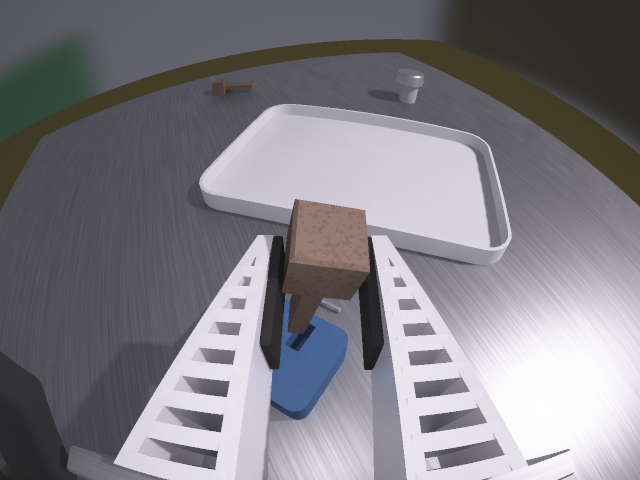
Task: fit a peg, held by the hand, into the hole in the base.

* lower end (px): [296, 317]
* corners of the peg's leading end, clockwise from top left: [289, 301], [304, 302], [303, 334], [287, 332]
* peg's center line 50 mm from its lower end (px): [324, 248]
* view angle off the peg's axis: 22°
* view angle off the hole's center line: 26°
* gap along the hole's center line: 18.1 mm
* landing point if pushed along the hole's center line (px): [299, 336]
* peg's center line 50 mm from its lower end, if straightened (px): [284, 226]
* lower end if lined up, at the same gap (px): [297, 315]

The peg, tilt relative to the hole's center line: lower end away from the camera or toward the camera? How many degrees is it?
away, 10°

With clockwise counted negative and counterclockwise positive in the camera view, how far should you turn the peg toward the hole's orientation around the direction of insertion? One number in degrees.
-31°

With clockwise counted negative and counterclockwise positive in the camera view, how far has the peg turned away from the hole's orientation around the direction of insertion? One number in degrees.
+31°
